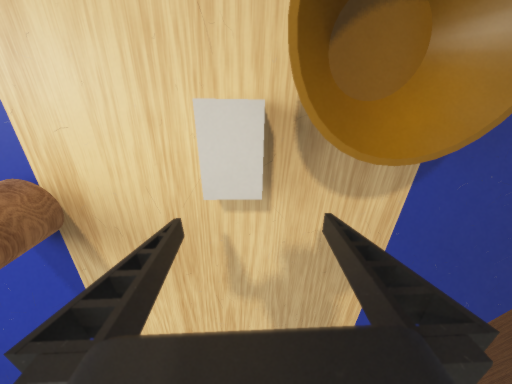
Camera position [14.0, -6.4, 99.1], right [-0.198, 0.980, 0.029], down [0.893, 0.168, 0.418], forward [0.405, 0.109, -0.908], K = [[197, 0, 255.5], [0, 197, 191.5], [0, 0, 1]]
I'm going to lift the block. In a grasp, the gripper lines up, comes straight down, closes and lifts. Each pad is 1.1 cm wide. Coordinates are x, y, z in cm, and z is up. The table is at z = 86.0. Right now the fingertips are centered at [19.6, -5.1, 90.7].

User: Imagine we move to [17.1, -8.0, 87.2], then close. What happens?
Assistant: It's held firmly, and lifts cleanly.

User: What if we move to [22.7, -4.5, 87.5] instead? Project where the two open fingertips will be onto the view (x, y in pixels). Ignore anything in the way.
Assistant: [203, 238] and [302, 235]

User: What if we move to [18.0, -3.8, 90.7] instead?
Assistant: [212, 204] and [359, 199]
